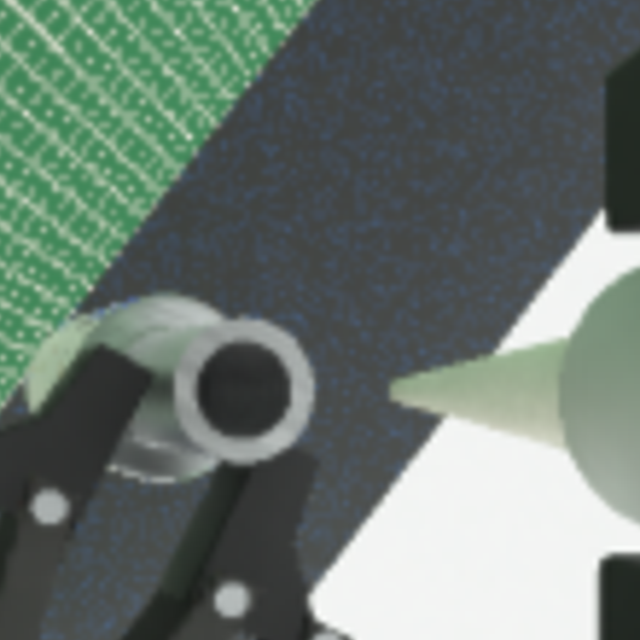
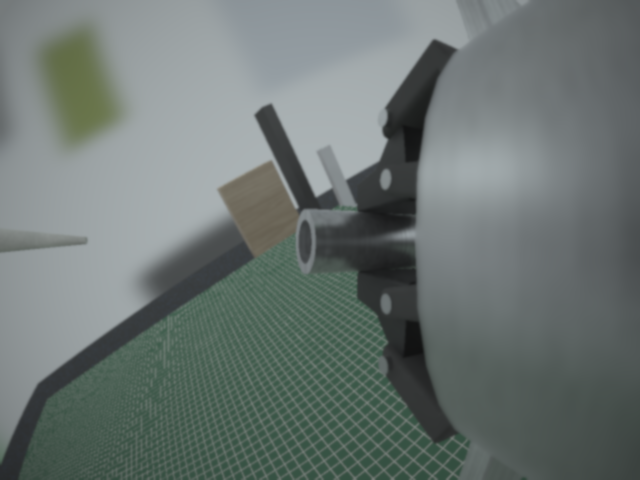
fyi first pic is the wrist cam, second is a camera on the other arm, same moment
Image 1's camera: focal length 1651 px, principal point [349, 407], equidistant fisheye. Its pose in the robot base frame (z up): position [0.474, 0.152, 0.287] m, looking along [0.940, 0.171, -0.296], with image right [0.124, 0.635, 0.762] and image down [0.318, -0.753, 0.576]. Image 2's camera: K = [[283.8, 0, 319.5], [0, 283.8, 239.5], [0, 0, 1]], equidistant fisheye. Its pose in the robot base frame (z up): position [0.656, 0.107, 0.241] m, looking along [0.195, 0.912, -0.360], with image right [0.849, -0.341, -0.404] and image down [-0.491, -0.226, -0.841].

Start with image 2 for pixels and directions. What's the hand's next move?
It's lined up and straight, so slide it straight in.

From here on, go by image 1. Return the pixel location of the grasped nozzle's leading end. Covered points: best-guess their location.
[399, 390]

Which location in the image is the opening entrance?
[244, 390]

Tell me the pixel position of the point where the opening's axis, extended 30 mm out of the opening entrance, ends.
[303, 391]

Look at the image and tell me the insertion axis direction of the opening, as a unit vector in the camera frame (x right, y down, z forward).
[-0.28, -0.02, 0.96]

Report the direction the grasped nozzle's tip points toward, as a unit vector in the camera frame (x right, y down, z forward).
[-0.28, -0.01, 0.96]

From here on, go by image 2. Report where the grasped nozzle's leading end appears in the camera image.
[86, 240]

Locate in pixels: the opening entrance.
[304, 241]

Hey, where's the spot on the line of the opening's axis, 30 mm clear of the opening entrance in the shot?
[195, 241]

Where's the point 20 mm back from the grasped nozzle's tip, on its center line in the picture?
[33, 240]

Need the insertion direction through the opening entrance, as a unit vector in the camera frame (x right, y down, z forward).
[0.94, 0.00, 0.35]

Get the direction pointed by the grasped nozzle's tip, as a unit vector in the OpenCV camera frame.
[0.94, 0.00, 0.35]

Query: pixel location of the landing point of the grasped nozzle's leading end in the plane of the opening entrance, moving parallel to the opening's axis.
[304, 240]

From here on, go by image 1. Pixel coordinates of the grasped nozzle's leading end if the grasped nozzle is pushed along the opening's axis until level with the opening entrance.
[248, 387]

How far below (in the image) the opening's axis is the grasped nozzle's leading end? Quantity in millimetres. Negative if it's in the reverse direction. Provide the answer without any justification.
-0.3
